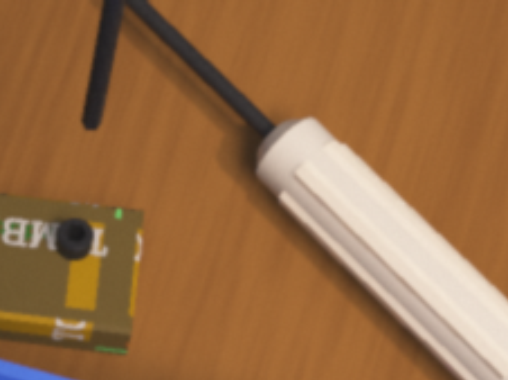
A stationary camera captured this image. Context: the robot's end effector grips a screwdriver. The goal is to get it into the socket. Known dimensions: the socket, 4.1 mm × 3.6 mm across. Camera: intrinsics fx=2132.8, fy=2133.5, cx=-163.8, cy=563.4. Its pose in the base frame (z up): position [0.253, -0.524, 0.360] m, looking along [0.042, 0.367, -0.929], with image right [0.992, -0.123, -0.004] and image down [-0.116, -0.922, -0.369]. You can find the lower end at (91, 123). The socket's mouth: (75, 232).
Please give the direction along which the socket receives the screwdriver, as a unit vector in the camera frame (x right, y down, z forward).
[0.00, 0.37, 0.93]
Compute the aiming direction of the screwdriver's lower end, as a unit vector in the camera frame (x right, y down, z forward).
[0.00, 0.37, 0.93]
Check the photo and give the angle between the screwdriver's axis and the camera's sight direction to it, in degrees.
34°
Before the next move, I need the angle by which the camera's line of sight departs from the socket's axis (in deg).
31°
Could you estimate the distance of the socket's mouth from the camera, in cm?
40.4 cm
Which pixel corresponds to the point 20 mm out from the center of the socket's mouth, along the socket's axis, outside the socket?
(87, 174)
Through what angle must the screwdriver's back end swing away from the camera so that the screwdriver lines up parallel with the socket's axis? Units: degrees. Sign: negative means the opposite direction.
0
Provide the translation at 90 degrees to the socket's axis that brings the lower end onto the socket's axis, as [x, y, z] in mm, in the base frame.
[1.8, 2.1, 0.0]
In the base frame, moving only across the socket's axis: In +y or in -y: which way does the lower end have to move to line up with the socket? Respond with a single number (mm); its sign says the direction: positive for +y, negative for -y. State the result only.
2.1
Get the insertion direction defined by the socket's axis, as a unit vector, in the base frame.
[0.00, 0.00, -1.00]
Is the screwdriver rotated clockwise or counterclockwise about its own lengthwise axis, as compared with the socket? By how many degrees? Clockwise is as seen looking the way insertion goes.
Hard to tell from this view: probably between 22° clockwise and 11° counterclockwise. I'd look again from closer, or from another side.
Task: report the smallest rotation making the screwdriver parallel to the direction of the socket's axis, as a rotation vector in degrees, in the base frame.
[0, 0, 0]
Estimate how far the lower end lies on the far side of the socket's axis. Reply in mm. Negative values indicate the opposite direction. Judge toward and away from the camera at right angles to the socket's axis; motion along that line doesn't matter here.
-2.6
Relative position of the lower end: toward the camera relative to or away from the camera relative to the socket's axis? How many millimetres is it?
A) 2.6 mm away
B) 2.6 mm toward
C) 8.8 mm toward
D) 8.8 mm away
B
